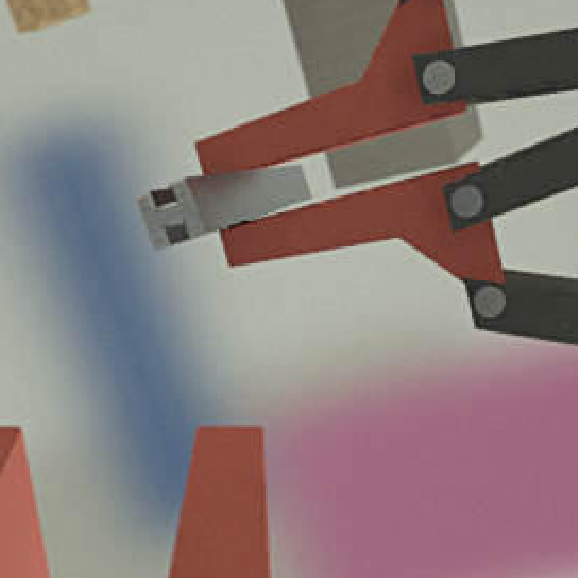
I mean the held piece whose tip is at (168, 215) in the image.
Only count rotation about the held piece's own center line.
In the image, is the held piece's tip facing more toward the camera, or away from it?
Toward
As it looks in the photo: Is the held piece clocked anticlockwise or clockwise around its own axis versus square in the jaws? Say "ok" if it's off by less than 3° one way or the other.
Anticlockwise
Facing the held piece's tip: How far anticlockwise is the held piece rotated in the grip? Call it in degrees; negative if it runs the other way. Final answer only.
5
